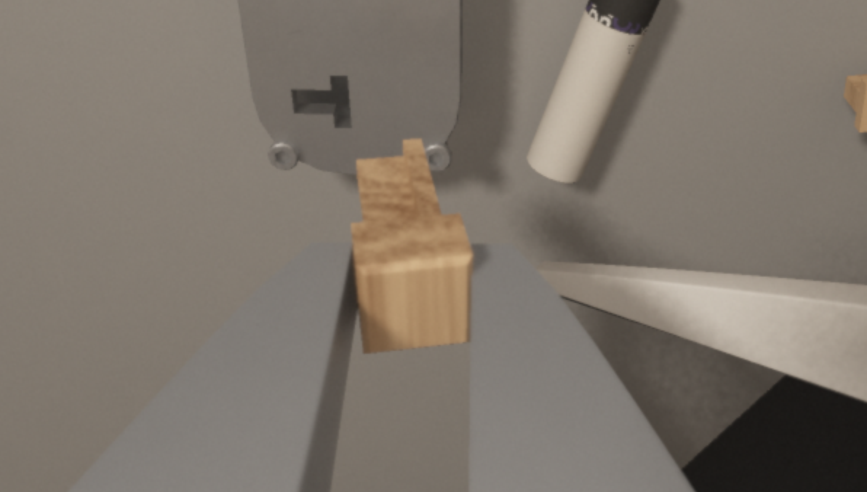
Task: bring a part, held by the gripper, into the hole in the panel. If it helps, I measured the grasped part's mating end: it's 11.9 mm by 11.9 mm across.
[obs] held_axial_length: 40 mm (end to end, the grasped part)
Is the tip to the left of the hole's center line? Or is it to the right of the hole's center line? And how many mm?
Right, 16.1 mm
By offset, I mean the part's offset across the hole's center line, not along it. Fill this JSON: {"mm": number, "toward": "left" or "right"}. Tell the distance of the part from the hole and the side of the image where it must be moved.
{"mm": 16.1, "toward": "left"}
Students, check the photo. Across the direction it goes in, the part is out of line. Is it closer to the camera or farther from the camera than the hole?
Closer
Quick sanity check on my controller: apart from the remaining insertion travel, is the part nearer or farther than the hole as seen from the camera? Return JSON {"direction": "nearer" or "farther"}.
{"direction": "nearer"}
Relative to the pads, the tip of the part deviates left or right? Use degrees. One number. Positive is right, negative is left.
-10
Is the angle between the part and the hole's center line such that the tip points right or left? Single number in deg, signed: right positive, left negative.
-10
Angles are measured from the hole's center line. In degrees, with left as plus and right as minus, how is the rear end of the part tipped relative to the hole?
-10°
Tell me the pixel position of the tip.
(389, 169)
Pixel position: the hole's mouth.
(321, 102)
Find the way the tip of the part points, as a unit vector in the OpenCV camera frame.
[-0.18, -0.57, 0.80]
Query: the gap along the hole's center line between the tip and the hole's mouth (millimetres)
34.1 mm
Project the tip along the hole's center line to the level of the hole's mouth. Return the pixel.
(402, 89)
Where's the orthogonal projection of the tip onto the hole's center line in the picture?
(294, 183)
